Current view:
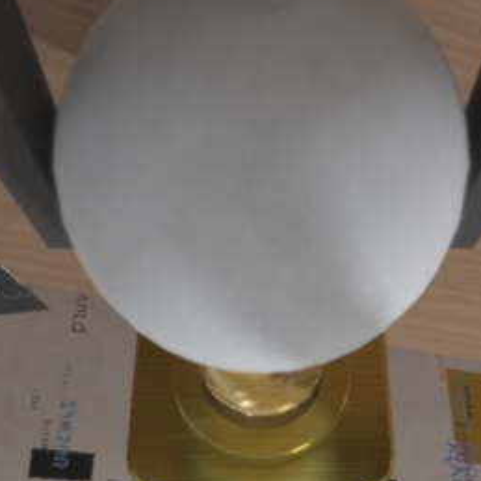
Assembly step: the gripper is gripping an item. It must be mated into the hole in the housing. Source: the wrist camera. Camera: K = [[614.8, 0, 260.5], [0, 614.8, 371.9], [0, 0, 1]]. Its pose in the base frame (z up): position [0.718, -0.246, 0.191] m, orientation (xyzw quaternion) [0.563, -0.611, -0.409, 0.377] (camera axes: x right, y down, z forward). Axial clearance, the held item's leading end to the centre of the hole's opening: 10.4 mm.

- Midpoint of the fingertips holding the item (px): (260, 227)
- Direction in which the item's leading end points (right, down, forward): [0.00, 0.38, 0.92]
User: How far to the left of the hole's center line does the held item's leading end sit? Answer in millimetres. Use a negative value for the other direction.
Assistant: +0.1
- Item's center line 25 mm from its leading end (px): (260, 299)
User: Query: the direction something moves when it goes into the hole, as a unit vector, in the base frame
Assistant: [-1.00, 0.08, 0.00]
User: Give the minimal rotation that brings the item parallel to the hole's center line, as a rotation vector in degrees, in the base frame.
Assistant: [0, 0, 0]
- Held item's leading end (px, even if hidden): (260, 359)
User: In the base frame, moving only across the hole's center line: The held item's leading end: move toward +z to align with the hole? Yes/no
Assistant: No
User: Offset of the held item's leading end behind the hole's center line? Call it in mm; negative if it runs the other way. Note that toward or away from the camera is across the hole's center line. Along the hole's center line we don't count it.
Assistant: -1.9
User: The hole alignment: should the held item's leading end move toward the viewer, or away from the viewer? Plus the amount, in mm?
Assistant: 1.9 mm away
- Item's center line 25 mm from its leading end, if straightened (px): (260, 299)
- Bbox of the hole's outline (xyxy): [199, 315, 322, 429]
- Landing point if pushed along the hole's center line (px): (260, 378)
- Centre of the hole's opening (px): (261, 370)
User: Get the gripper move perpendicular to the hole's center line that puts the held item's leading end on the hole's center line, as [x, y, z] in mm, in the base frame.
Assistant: [0.0, -0.1, -1.9]
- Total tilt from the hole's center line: 0.0 degrees
